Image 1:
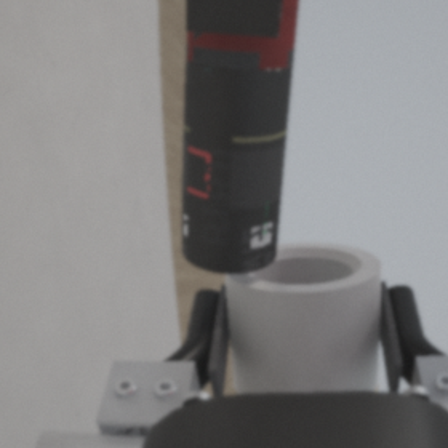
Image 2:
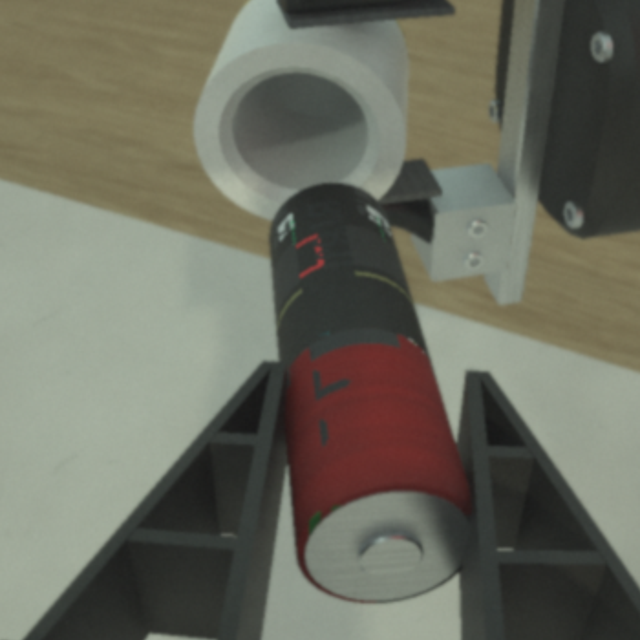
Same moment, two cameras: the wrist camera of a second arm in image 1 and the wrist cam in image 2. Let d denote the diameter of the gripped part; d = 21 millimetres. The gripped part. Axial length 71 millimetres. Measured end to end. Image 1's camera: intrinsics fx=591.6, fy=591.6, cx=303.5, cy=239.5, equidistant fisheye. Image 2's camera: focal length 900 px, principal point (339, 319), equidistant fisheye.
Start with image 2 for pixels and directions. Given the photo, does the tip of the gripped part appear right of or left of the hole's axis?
Right

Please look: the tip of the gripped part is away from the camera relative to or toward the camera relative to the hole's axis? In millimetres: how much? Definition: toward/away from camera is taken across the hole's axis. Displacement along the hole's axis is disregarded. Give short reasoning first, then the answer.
Image 2: tip at (329, 235), hole at (298, 139)
Image 1: tip at (229, 251), hole at (302, 264)
Let g be the gap along the axis, d the offset away from image 2's camera, and s the offset to the right in image 2
s ≈ 8.1 mm
In image 2 it looks 15.0 mm out along the axis: 0.52 g + 0.85 d - 0.04 s = 15.0
In image 1 it looks 3.1 mm out along the axis: 0.95 g + 0.05 d - 0.31 s = 3.1
Solving: g = 5.1 mm, d = 14.9 mm
So: 14.9 mm away

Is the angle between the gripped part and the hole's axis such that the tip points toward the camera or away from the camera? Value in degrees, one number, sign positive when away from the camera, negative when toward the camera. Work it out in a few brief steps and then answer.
Tip at (329, 235)
50 mm back along its center line: (366, 431)
If it were straight, that would be at (296, 462)
The difference has a component of 35.7 px toward the camera
At about 4.89 px/mm, that's 35.7 / 4.89 = 7.3 mm
Its tail end leans asin(7.3 / 50) = 8° that way, so its tip points away from the camera
So: 8

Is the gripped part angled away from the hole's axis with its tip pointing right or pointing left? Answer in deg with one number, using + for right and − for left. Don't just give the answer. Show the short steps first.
Tip at (329, 235)
50 mm back along its center line: (366, 431)
If it were straight, that would be at (296, 462)
The difference has a component of 61.2 px right
At about 7.66 px/mm, that's 61.2 / 7.66 = 8.0 mm
Its tail end leans asin(8.0 / 50) = 9° that way, so its tip points left
So: -9

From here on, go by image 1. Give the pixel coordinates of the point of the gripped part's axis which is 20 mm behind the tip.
(233, 165)

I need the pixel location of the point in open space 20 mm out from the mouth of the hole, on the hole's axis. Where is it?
(300, 178)

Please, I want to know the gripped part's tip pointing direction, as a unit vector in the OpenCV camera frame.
[-0.09, 0.89, 0.44]

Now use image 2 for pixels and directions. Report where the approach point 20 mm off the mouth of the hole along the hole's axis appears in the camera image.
(283, 207)

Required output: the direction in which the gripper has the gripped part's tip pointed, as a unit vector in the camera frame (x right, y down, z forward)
[-0.10, -0.58, 0.81]

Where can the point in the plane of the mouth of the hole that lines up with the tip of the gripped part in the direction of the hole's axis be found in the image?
(332, 218)

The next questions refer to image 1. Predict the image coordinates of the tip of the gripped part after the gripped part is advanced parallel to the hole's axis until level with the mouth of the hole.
(230, 273)

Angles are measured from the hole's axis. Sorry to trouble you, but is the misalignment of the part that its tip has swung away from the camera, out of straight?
Yes
